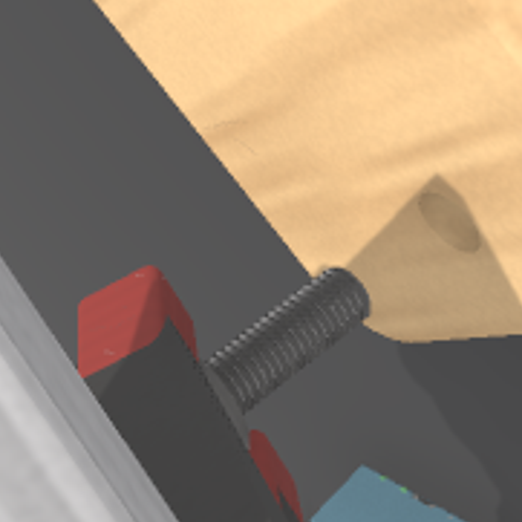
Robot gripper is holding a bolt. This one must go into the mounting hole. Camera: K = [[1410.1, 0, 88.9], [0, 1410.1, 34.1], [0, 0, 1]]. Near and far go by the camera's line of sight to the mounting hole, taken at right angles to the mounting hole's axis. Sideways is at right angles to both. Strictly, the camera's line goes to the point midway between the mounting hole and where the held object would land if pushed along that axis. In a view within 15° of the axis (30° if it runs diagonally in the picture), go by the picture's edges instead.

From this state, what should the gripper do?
Swing the bolt's rear end 6° down in the image and 7° away from the camera, pivoting on its tip. Shift the bolt 1.9 mm down in the image and 2.8 mm toward the camera. Then push it straight in.
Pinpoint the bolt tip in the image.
(349, 291)
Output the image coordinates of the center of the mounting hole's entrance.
(449, 222)
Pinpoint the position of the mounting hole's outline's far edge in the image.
(436, 234)
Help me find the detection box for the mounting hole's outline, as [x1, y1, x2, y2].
[418, 192, 480, 252]
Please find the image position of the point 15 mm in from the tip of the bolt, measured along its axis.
(236, 378)
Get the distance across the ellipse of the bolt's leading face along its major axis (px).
63 px
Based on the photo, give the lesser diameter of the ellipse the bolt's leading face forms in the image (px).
30 px
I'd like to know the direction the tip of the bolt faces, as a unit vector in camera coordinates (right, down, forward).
[0.77, -0.44, 0.46]
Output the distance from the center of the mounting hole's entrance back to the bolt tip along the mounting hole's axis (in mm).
11.4 mm
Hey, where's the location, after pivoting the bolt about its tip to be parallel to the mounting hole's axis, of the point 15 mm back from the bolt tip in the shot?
(241, 396)
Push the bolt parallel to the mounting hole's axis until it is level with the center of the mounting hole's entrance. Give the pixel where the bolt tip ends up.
(425, 217)
